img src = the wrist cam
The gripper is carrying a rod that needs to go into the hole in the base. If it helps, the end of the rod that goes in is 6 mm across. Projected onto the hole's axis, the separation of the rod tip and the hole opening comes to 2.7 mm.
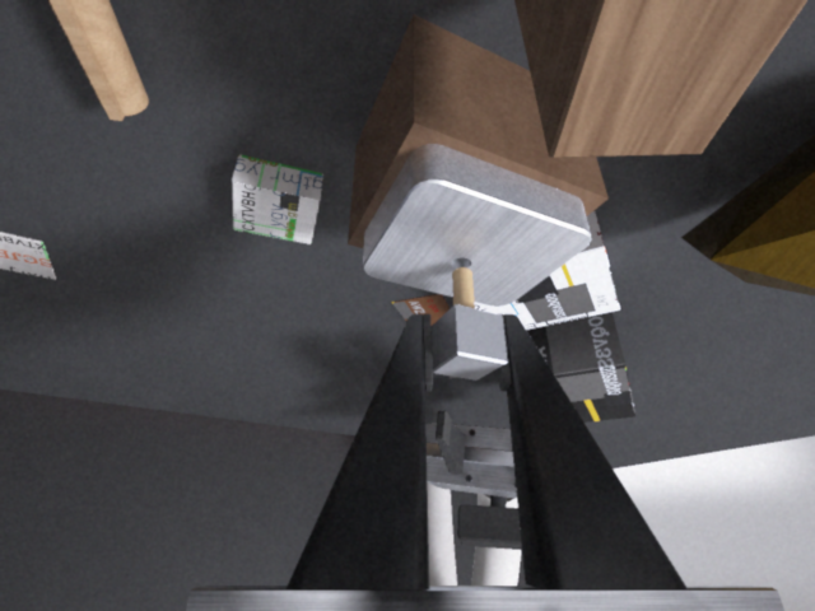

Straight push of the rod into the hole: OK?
Yes. It's lined up and straight, so slide it straight in.
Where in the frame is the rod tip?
[462, 271]
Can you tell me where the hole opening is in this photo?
[461, 263]
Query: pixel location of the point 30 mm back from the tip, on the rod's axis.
[467, 364]
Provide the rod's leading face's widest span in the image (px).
14 px
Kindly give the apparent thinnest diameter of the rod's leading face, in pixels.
8 px
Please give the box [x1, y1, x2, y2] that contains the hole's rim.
[451, 257, 471, 269]
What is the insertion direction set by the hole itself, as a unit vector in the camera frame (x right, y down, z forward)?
[0.00, -0.87, 0.49]
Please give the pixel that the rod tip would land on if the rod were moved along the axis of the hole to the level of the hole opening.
[461, 263]
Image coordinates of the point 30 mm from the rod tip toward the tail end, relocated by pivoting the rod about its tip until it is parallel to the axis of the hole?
[468, 364]
